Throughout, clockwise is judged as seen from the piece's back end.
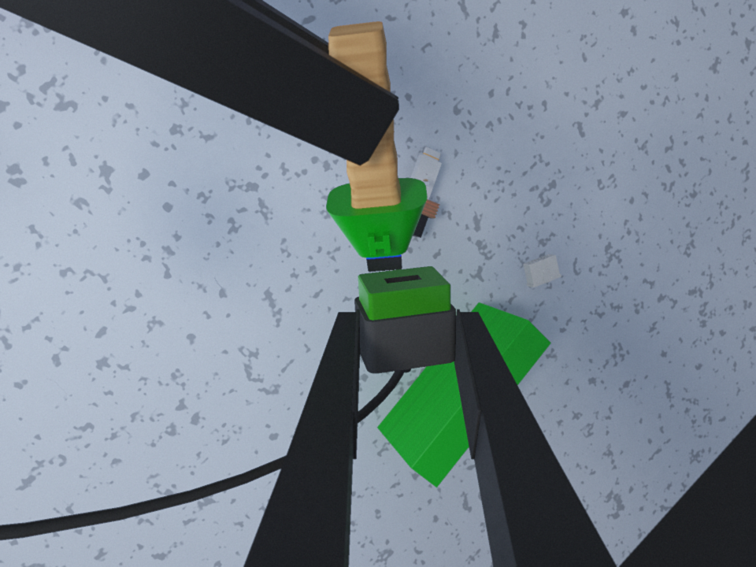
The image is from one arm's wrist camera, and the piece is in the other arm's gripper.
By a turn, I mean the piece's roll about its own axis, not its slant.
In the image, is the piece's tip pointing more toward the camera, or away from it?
away
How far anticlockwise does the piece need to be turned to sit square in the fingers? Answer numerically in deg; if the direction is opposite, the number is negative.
13
